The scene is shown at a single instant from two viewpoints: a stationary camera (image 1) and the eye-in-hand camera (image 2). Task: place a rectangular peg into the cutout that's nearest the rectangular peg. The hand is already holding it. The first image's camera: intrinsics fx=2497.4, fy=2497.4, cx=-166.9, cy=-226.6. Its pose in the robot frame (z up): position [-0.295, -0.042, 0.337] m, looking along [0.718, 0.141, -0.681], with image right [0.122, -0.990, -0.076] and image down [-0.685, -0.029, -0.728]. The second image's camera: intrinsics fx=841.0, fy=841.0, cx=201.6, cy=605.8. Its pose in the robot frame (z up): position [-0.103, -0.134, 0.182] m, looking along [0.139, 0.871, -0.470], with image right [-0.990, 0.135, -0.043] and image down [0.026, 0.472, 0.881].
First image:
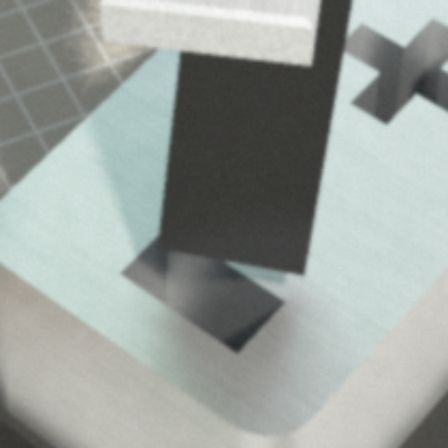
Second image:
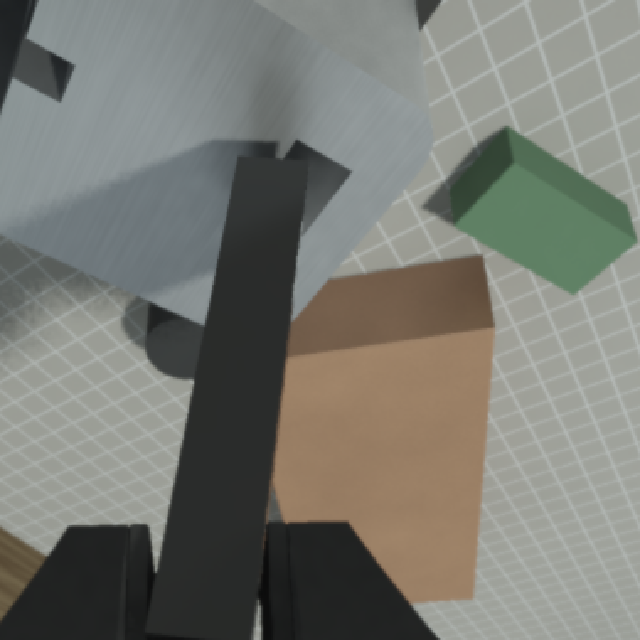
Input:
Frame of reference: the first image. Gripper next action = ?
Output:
Swing the rectangular peg's tail end 3° left and 5° toward the camera, pivoting on its tip. Turn it 29° clockwise, as seen from its tail end. Move the rectangular peg 3.9 mm left and 3.0 mm toward the camera. Then slide it straight in.
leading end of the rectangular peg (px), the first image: [235, 232]
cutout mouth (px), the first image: [201, 287]
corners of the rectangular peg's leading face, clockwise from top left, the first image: [168, 190], [312, 217], [304, 276], [156, 248]
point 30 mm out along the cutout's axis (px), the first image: [207, 143]
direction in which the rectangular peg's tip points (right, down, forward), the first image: [0.00, 0.78, 0.63]
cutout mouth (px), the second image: [289, 204]
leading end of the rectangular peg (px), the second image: [269, 218]
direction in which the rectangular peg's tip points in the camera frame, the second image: [0.13, -0.85, 0.51]
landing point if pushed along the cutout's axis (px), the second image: [269, 183]
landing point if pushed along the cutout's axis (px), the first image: [233, 271]

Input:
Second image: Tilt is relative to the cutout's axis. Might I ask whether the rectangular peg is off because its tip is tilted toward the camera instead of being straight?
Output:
No

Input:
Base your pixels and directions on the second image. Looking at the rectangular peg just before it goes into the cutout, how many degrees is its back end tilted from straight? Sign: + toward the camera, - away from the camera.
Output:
+3°

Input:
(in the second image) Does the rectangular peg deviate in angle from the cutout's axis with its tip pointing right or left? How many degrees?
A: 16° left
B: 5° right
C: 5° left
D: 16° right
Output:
B
